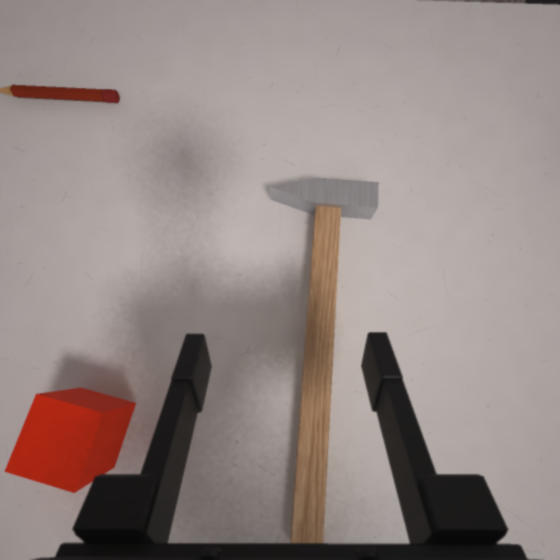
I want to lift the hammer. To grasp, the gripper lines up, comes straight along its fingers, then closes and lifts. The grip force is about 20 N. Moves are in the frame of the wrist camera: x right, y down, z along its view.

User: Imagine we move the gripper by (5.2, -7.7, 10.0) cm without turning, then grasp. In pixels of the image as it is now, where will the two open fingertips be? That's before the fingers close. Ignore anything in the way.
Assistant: (306, 218) and (397, 217)

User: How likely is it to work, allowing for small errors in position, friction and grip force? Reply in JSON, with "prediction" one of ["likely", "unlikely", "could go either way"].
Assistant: {"prediction": "likely"}
